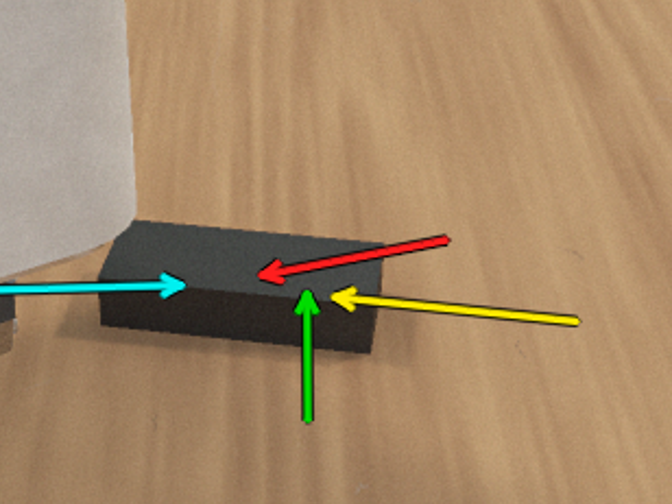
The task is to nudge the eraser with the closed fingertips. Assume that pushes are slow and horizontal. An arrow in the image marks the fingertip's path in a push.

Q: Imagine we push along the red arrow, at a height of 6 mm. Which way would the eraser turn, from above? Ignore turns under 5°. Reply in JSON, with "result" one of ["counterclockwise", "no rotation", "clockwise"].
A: {"result": "clockwise"}
